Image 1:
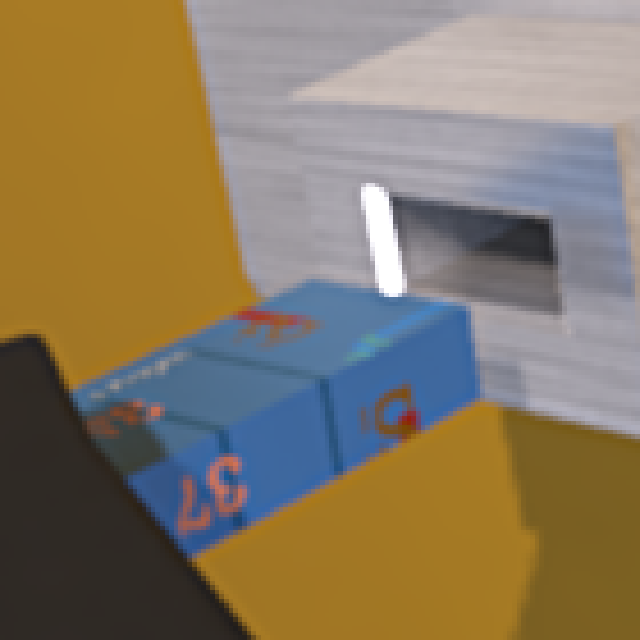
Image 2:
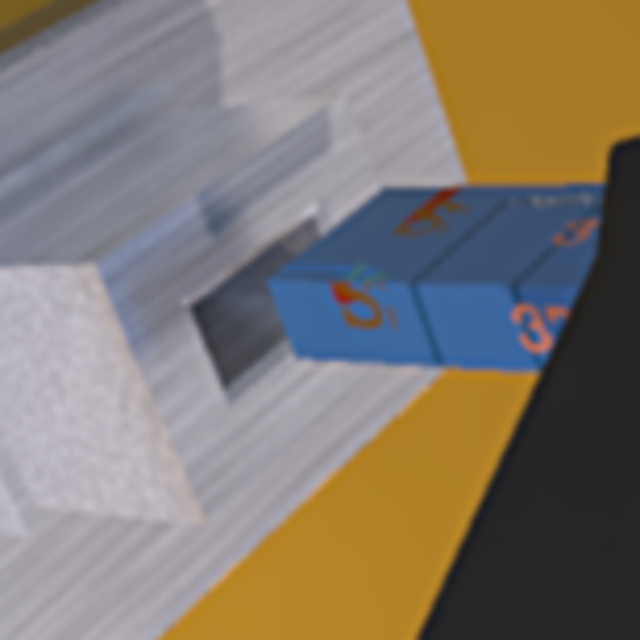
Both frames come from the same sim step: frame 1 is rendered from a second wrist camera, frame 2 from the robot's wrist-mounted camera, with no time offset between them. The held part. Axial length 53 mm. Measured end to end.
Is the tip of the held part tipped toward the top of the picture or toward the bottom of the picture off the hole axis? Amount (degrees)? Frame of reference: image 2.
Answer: 2 degrees up

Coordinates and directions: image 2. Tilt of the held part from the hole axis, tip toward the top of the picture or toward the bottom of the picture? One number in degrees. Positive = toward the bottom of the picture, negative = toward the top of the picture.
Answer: -2

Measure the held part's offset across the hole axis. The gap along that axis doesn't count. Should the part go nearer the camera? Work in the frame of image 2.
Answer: No

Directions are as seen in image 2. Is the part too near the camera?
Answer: Yes

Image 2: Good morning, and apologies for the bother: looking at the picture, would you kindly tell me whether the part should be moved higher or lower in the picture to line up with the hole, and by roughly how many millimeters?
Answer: Lower, by 2.2 mm

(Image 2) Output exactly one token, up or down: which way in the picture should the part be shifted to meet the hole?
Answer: down
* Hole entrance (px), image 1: (464,259)
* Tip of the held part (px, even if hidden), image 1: (398,334)
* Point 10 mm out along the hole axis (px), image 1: (374,309)
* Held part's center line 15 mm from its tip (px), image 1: (249,409)
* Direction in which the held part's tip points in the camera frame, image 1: [0.79, -0.38, 0.48]
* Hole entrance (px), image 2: (277,299)
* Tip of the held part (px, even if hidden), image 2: (337,270)
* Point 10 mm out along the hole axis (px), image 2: (365,297)
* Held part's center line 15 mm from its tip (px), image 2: (486,273)
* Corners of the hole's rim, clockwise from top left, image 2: (196,305), (320,212), (350,293), (232,390)
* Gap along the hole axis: 8.4 mm
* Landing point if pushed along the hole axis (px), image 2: (263,273)
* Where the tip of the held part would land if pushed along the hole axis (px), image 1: (472,292)

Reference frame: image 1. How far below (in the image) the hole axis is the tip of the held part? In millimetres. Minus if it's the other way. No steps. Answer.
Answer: 2.4

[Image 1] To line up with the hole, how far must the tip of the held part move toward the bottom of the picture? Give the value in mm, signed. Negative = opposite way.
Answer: -2.4
